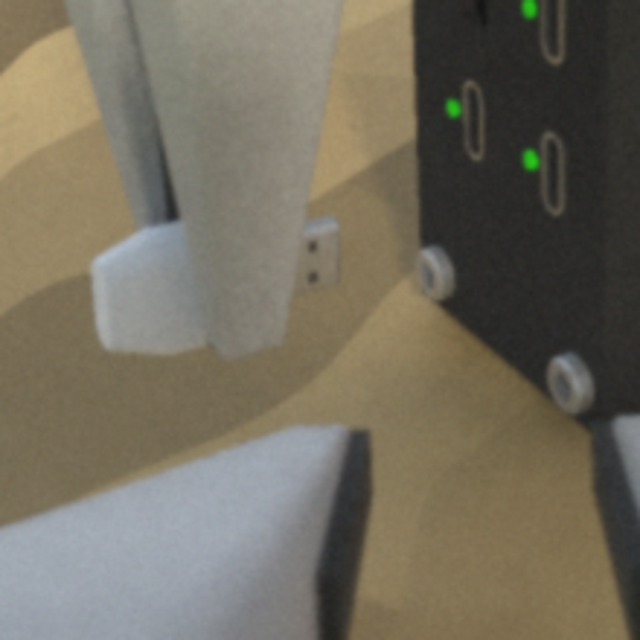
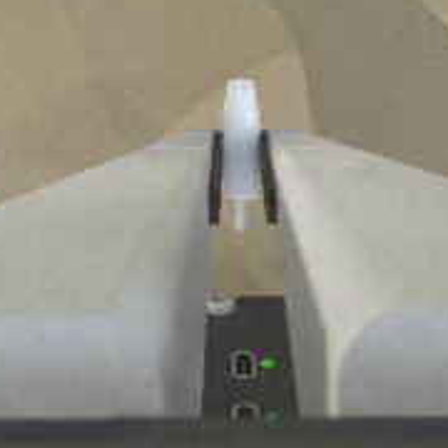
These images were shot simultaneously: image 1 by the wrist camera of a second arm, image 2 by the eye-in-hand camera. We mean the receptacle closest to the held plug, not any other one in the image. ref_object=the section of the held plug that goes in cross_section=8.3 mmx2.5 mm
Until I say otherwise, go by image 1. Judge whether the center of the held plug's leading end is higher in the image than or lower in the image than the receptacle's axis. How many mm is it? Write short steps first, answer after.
Tip at (336, 250), receptacle at (553, 174)
Gap along the axis ≈ 27.4 mm
Pushed straight in, it lands at (551, 188)
Its miss has a component of 13.6 px down in the image
Scale that way ≈ 8.88 px/mm
Offset = 13.6 / 8.88 = 1.5 mm
Final answer: 1.5 mm lower
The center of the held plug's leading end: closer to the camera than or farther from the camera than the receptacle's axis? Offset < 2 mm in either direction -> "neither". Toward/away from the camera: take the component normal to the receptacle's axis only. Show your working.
Image 1: tip at (336, 250), receptacle at (553, 174)
Image 2: tip at (240, 222), receptacle at (243, 364)
Let g be the gap along the axis, d the offset away from image 1's camera, and s the offset downward in image 1
s ≈ 1.5 mm
In image 1 it looks 24.5 mm out along the axis: 0.87 g + 0.49 d = 24.5
In image 2 it looks 0.3 mm across the axis (right is positive): 0.87 d - 0.5 s = 0.3
Solving: g = 27.5 mm, d = 1.2 mm
Final answer: neither
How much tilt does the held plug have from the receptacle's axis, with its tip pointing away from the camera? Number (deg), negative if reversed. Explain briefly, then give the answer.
Tip at (336, 250)
20 mm back along its center line: (161, 291)
If it were straight, that would be at (165, 299)
The difference has a component of 0.9 px farther from the camera
At about 2.92 px/mm, that's 0.9 / 2.92 = 0.3 mm
Its back end leans asin(0.3 / 20) = 1° that way, so its tip points closer to the camera
Final answer: -1
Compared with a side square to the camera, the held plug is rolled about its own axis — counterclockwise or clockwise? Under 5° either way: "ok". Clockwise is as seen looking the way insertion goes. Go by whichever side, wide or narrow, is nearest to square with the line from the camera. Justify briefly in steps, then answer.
Across its tip, its midline runs from (335, 216) to (337, 284)
Square to the camera, that would run from (327, 213) to (344, 287)
So it's rolled about 29° clockwise
Final answer: clockwise
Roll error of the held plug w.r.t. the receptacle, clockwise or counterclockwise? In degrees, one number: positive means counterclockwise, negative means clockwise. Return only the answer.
0
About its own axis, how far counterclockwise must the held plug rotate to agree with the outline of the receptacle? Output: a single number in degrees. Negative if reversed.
0
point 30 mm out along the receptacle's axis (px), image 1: (314, 241)
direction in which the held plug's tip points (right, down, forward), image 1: [0.90, -0.21, 0.37]
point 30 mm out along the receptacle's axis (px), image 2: (238, 212)
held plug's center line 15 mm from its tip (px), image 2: (240, 146)
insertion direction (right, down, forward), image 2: [0.04, 0.99, 0.13]
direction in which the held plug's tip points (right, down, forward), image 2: [0.01, 0.99, 0.16]
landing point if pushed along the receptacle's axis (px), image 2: (245, 359)
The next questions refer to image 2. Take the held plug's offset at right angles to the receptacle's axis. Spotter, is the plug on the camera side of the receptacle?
No
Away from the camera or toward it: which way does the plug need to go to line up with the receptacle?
toward
